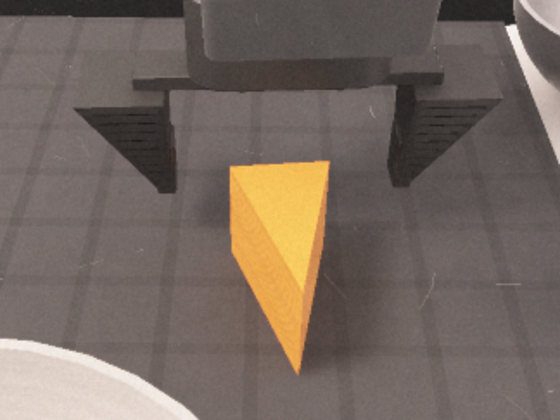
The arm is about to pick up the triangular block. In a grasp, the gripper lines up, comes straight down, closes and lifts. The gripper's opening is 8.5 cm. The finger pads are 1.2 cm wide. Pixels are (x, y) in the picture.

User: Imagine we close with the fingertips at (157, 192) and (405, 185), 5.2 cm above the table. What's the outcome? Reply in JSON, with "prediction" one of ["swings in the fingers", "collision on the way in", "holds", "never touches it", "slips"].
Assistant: {"prediction": "never touches it"}
